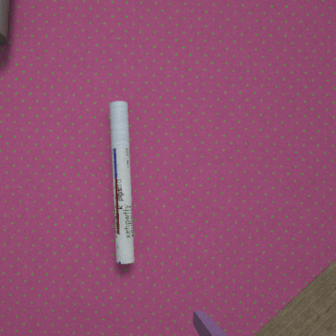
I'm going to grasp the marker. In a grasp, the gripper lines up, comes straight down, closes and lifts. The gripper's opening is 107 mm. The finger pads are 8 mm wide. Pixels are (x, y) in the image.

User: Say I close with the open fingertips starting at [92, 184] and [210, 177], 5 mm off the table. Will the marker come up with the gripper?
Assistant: Yes.
